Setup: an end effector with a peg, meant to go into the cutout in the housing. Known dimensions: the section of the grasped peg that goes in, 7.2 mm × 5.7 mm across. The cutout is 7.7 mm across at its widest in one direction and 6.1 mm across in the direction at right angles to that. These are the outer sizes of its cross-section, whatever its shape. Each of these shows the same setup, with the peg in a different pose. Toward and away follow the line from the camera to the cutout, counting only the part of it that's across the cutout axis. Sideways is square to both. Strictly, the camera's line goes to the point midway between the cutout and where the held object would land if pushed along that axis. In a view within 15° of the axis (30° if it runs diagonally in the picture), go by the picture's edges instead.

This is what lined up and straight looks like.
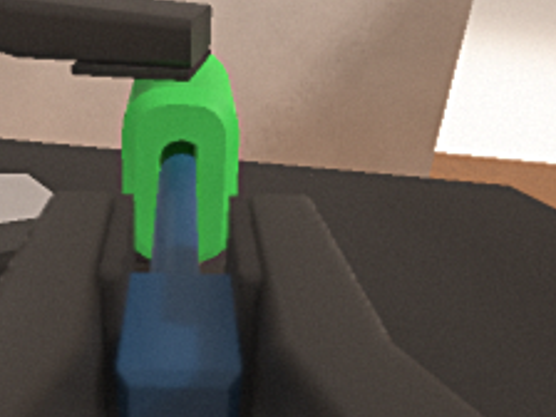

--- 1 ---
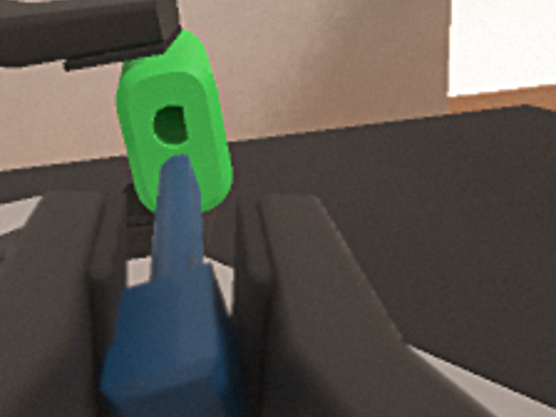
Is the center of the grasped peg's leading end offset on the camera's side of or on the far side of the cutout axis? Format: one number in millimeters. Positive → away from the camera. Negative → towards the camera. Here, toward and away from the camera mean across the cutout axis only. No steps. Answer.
0.9
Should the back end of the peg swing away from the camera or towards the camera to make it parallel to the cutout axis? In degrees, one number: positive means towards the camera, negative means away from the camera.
0
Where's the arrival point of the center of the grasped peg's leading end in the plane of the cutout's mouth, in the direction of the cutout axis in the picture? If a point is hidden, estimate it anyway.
(178, 130)
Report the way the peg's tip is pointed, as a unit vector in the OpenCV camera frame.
[-0.01, -0.49, 0.87]

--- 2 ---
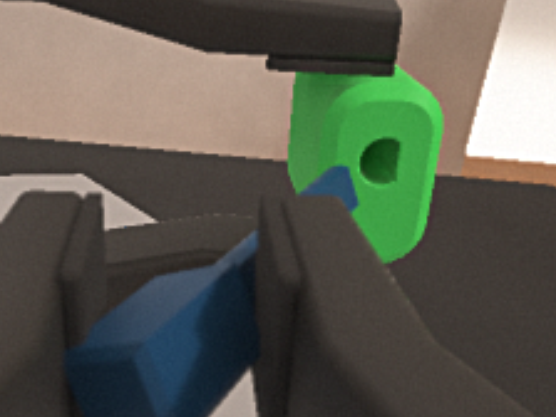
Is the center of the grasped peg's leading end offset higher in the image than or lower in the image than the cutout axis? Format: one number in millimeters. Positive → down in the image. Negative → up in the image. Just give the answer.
2.0
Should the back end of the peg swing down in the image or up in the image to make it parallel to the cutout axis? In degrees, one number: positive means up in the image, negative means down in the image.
0
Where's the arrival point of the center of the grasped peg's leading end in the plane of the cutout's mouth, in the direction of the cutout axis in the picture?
(334, 174)
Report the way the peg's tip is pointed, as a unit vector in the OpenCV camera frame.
[0.47, -0.42, 0.78]

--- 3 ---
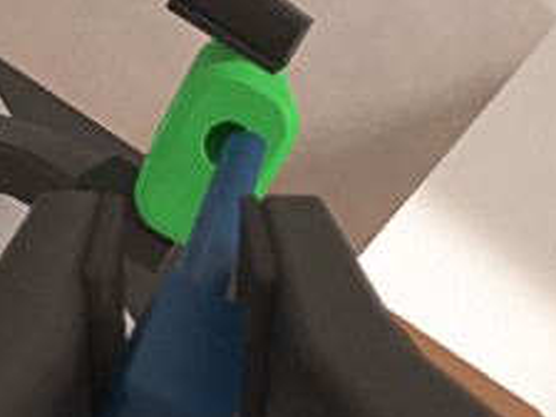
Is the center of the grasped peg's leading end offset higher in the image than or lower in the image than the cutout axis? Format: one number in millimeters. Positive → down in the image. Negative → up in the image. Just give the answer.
0.0
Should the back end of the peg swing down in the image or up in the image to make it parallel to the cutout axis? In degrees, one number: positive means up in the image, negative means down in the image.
9
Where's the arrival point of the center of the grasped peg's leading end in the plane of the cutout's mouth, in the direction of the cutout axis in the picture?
(246, 147)
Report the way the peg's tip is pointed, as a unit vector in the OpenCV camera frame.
[0.19, -0.57, 0.80]

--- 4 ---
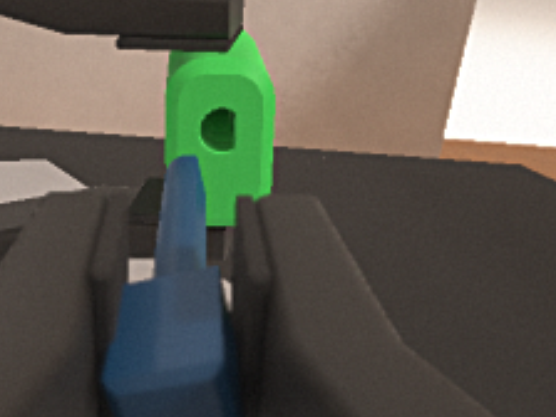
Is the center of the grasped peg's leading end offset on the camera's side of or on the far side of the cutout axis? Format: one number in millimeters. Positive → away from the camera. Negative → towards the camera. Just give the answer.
2.0
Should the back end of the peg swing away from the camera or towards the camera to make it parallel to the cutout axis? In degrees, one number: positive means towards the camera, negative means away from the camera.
-1
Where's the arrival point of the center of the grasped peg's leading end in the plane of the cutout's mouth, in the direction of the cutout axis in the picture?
(188, 144)
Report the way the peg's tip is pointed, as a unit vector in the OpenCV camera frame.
[0.01, -0.48, 0.87]

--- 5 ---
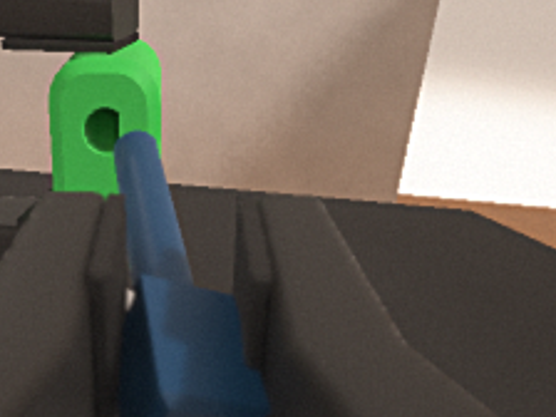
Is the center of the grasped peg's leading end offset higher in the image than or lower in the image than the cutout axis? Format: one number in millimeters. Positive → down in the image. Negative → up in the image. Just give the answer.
-0.1
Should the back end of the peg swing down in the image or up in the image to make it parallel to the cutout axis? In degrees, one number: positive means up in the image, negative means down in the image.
10
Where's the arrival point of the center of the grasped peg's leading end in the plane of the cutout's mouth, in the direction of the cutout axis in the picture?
(139, 130)
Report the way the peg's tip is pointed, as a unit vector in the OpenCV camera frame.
[-0.14, -0.57, 0.81]

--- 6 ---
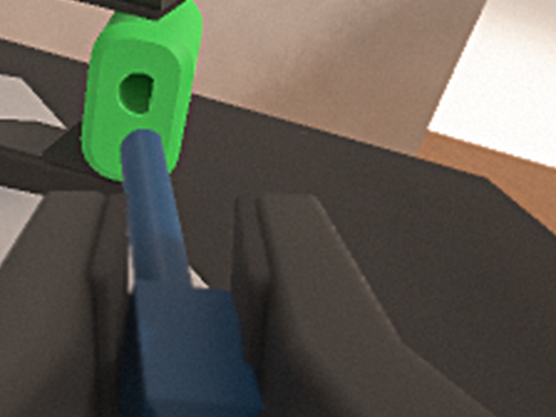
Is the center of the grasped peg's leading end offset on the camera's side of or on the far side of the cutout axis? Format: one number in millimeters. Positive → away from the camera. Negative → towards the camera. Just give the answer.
-1.6
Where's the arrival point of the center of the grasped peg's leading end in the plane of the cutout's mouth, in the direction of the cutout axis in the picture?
(160, 93)
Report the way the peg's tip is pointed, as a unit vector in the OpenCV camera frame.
[-0.12, -0.58, 0.81]

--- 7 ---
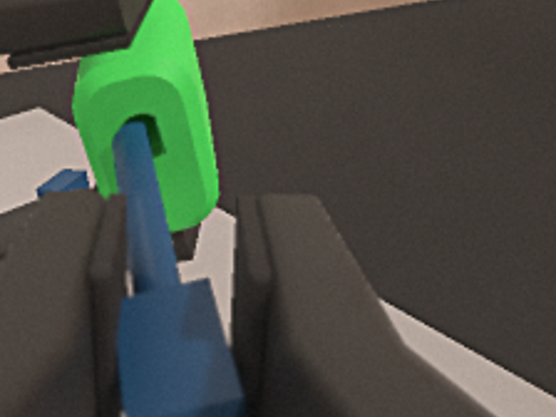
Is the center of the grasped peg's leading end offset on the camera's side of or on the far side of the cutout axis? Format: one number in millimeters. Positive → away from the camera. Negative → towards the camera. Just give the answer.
0.5
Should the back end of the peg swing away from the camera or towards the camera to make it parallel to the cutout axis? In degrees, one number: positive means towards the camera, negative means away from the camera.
-1
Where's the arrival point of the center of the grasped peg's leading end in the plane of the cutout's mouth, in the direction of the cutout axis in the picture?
(135, 141)
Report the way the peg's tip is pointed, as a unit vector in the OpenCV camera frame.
[-0.14, -0.60, 0.79]
